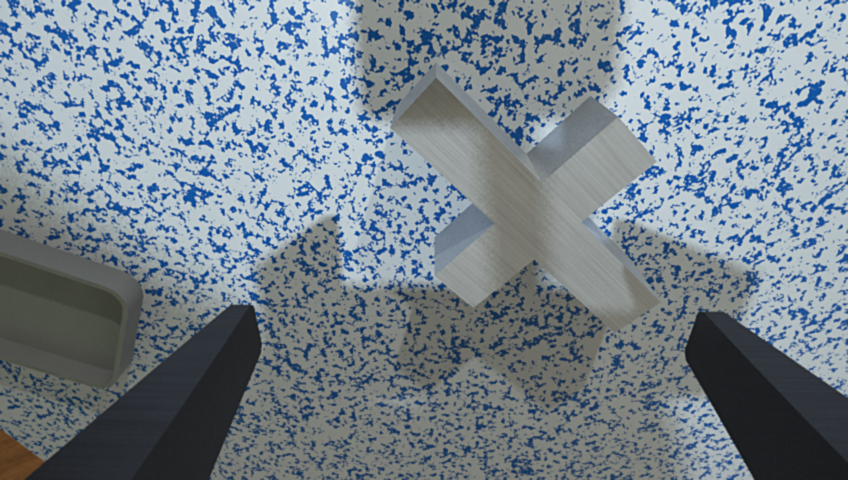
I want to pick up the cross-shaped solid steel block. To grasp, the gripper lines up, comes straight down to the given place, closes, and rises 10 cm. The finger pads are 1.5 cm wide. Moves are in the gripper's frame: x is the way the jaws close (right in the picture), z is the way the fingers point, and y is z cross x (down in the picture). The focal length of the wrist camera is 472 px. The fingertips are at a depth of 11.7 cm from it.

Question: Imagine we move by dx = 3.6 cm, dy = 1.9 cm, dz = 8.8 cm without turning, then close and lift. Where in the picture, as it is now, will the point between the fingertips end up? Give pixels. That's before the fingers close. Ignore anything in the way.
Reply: [541, 232]

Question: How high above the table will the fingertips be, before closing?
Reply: 2.0 cm

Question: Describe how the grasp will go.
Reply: It's held firmly, and lifts cleanly.

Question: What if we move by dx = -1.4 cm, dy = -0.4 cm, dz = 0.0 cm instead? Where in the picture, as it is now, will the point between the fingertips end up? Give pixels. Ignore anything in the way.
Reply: [416, 313]

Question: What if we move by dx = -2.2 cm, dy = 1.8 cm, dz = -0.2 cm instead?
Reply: [387, 386]

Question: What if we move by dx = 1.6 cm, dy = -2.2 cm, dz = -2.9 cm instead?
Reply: [585, 341]

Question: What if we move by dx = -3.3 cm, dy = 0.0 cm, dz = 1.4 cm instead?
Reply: [348, 294]
